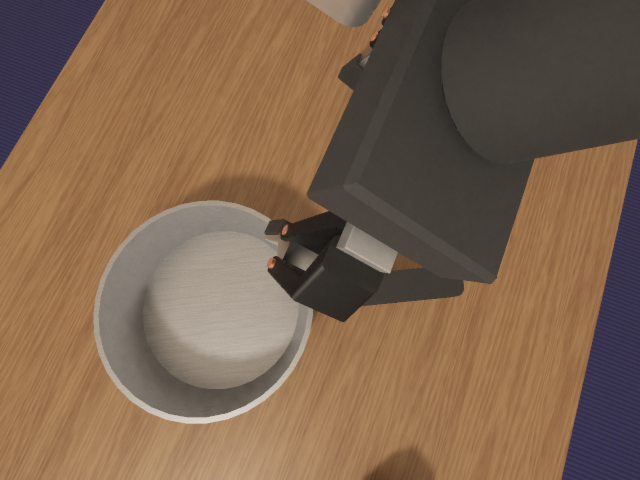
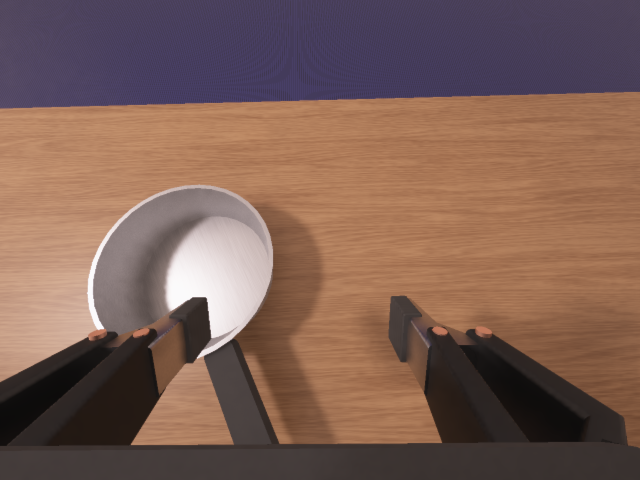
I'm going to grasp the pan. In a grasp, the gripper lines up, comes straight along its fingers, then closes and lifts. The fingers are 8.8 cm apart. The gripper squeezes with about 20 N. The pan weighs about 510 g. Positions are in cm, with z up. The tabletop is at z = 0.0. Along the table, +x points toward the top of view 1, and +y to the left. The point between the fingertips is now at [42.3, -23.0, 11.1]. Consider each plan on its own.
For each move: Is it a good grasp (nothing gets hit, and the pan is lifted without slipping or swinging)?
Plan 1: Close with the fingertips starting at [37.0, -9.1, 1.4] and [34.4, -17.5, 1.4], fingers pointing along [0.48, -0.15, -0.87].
No.
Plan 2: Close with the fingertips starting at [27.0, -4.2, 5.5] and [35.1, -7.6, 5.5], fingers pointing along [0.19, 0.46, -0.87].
No.
